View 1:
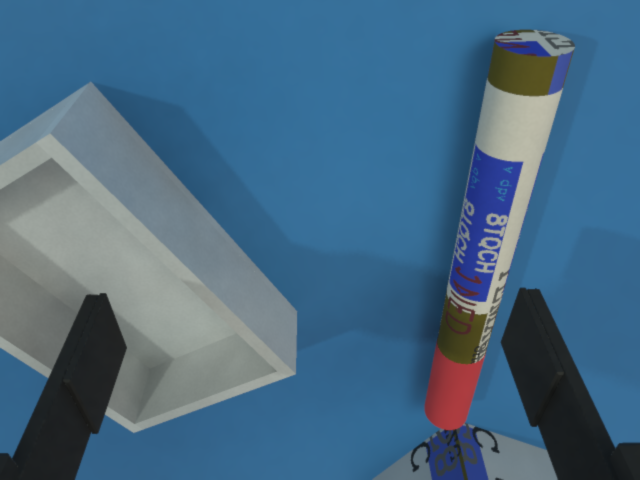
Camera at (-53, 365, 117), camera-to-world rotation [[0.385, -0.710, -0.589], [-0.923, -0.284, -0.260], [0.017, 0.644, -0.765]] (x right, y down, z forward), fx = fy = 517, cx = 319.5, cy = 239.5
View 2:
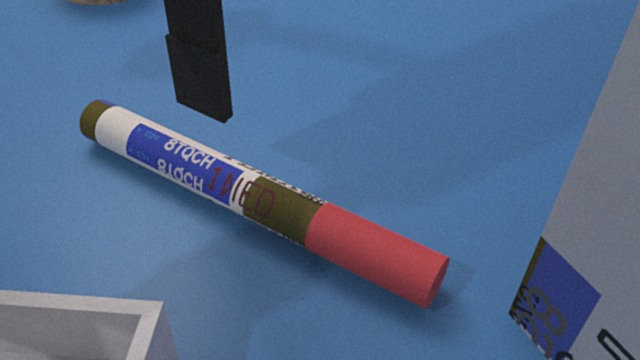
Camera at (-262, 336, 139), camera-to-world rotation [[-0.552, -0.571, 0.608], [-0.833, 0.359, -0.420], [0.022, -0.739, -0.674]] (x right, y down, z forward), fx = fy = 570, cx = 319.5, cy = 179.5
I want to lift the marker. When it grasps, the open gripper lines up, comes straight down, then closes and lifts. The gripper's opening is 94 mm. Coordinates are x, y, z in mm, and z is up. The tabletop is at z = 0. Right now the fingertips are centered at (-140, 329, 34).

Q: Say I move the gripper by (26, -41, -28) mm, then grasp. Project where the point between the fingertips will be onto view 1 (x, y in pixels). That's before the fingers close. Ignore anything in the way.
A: (488, 216)

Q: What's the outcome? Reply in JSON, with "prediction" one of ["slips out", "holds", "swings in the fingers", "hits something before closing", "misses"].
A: {"prediction": "holds"}

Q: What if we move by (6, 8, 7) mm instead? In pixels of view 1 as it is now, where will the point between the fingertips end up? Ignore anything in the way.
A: (290, 316)

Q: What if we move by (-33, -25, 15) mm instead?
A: (354, 459)

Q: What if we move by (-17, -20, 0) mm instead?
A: (357, 376)

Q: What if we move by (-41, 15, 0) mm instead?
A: (207, 396)
